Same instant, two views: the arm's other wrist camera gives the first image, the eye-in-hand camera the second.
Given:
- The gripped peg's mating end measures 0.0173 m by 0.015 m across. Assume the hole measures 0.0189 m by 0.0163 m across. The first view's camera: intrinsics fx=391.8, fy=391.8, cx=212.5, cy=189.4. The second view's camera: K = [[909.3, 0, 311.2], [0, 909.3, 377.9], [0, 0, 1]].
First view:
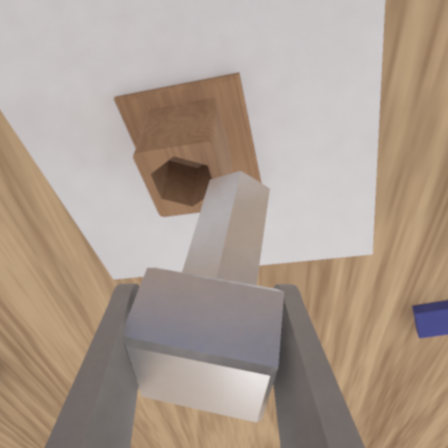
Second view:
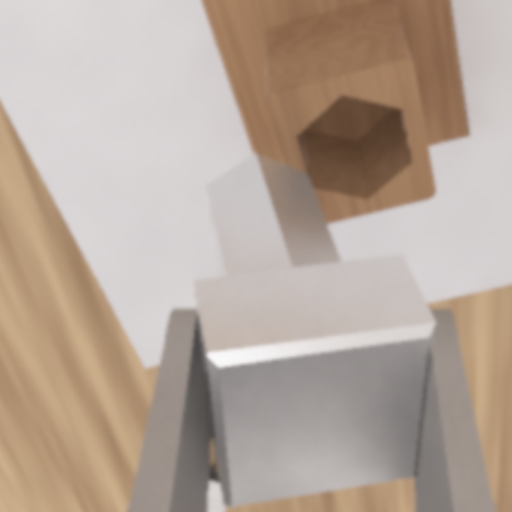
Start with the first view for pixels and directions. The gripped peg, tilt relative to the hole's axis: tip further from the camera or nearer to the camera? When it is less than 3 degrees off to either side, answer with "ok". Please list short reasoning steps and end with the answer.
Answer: If it were straight, the gripped peg would be seen about 43° from end-on
It's seen about 45° from end-on
Its back end leans 45 - 43 = 2° further from the camera, so its tip points nearer to the camera
Final answer: ok

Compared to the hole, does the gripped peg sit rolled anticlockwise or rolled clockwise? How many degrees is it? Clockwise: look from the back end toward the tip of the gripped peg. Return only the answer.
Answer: 14 degrees clockwise

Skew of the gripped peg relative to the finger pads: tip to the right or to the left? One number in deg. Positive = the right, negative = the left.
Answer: 12

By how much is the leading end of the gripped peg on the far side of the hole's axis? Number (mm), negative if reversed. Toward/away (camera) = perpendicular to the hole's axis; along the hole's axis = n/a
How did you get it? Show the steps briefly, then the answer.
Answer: The first view: tip at (238, 196), hole at (183, 182)
The second view: tip at (258, 205), hole at (355, 149)
Let g be the gap along the axis, d the offset away from the first view's camera, and s the offset to the right in the first view
s ≈ 15.0 mm
In the first view it looks 1.0 mm out along the axis: 0.66 g + 0.74 d - 0.08 s = 1.0
In the second view it looks 5.1 mm out along the axis: 0.52 g - 0.83 d - 0.21 s = 5.1
Solving: g = 8.5 mm, d = -4.6 mm
Final answer: -4.6

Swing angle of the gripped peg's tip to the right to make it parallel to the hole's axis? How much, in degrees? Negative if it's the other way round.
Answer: -8

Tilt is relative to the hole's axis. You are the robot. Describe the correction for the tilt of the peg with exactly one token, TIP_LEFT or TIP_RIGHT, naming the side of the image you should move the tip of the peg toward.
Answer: TIP_LEFT
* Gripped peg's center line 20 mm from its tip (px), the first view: (225, 259)
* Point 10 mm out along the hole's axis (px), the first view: (179, 207)
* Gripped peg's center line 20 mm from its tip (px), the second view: (282, 284)
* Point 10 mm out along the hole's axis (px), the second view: (362, 185)
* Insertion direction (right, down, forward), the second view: [-0.06, -0.70, 0.71]
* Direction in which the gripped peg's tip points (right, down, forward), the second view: [-0.20, -0.66, 0.72]
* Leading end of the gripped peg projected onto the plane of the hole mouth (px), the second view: (257, 174)
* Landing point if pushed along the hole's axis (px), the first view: (239, 175)
